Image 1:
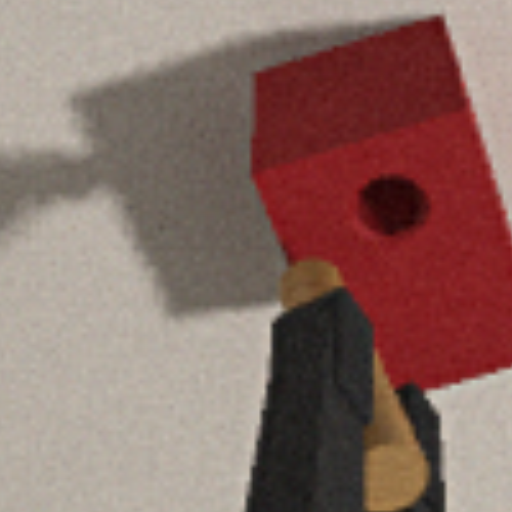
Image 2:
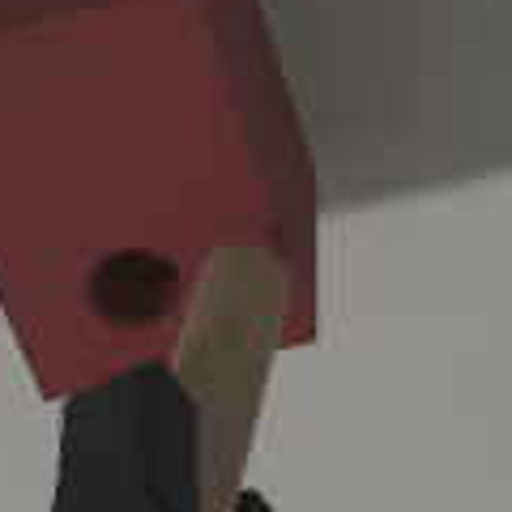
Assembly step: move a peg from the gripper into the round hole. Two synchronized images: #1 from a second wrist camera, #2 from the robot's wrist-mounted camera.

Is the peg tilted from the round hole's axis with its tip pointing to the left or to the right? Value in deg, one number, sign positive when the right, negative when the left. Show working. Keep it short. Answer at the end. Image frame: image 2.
Tip at (245, 279)
20 mm back along its center line: (203, 434)
If it were straight, that would be at (240, 416)
The difference has a component of 35.3 px to the left
At about 11.68 px/mm, that's 35.3 / 11.68 = 3.0 mm
Its tail end leans asin(3.0 / 20) = 9° that way, so its tip points to the right
=> +9
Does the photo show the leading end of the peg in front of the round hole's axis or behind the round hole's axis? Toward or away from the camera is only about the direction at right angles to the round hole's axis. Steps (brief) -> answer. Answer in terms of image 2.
Image 2: tip at (245, 279), round hole at (138, 291)
Image 1: tip at (310, 288), round hole at (389, 208)
Let g be the gap along the axis, d the offset away from image 2's camera, and s the offset to the right in image 2
s ≈ 10.2 mm
In image 2 it looks -2.2 mm out along the axis: 0.59 g + 0.8 d - 0.04 s = -2.2
In image 1 it looks 8.9 mm out along the axis: 0.51 g - 0.84 d - 0.16 s = 8.9
Solving: g = 7.7 mm, d = -7.9 mm
=> In front
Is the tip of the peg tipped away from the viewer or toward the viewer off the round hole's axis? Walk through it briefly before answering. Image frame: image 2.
If it were straight, the peg would be seen about 36° from end-on
It's seen about 44° from end-on
Its tail end leans 44 - 36 = 8° away from the viewer, so its tip points toward the viewer
=> Toward
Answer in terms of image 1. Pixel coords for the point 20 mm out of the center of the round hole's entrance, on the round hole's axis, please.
(400, 293)
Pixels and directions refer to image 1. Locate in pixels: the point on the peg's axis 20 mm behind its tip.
(341, 363)
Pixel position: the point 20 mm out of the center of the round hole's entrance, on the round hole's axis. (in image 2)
(122, 421)
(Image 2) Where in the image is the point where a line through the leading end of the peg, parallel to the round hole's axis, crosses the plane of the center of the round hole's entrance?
(247, 233)
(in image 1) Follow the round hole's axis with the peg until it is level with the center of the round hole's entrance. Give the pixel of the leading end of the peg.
(309, 257)
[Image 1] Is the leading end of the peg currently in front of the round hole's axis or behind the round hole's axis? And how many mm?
6.5 mm behind
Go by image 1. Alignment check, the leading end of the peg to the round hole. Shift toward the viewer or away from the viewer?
Toward
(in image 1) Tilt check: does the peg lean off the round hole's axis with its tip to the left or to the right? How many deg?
10 degrees left
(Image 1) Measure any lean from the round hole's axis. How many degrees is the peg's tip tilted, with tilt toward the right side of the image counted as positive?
-10°
